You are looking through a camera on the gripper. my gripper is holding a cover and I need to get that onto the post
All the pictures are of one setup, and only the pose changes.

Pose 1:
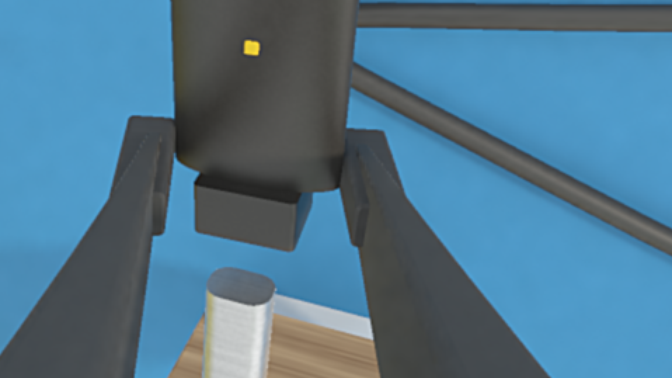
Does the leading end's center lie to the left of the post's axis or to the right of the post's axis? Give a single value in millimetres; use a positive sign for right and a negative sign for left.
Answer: 1.6

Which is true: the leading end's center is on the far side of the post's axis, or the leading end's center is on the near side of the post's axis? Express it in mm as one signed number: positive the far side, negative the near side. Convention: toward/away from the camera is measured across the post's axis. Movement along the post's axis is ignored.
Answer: 5.5

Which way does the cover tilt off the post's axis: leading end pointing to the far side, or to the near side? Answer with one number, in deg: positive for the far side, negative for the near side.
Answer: 3

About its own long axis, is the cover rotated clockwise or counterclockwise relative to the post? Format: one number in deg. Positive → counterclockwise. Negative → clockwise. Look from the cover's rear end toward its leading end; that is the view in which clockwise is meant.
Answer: 1

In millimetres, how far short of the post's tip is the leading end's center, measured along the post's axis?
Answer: 11.5 mm

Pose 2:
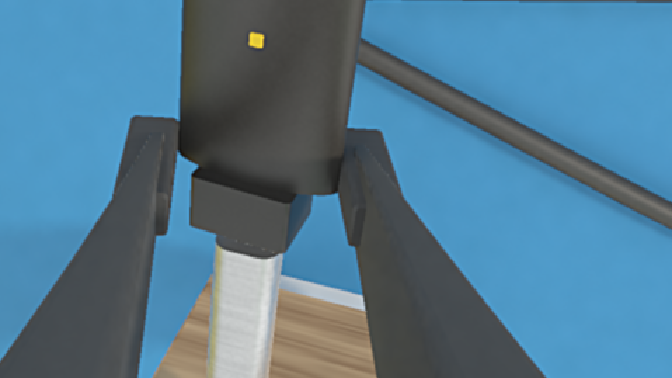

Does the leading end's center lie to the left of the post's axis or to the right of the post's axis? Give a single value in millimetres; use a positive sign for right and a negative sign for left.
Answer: -0.1

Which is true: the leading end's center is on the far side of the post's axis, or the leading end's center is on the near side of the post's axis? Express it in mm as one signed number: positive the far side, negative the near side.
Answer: 0.0

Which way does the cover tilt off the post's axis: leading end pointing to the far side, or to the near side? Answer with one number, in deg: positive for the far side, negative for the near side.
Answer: 1

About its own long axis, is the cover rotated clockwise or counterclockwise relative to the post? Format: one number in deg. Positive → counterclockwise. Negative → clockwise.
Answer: -5

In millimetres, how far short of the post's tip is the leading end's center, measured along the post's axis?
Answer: 4.9 mm
